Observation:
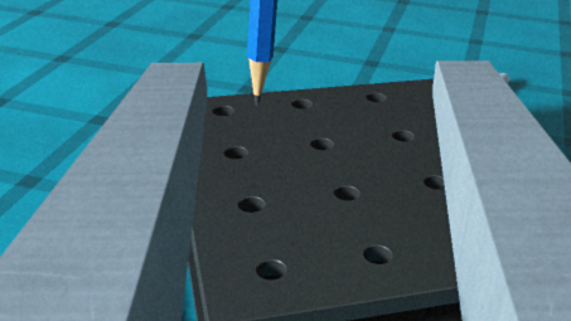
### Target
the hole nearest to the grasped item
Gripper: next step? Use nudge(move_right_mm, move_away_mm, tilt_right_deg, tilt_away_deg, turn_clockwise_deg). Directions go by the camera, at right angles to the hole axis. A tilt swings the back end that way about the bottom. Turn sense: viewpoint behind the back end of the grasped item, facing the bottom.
nudge(-1.7, 3.0, -3, 0, 0)
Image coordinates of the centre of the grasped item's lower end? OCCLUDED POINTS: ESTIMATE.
(257, 105)
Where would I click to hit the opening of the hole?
(251, 204)
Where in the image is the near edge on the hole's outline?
(251, 211)
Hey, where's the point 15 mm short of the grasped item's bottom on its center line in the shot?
(260, 57)
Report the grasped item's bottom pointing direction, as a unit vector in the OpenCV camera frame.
[-0.10, 0.88, 0.46]
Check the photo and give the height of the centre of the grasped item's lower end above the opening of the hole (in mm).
36.6
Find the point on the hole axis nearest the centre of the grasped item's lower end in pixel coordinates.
(251, 100)
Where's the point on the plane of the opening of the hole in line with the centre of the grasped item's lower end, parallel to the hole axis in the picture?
(256, 209)
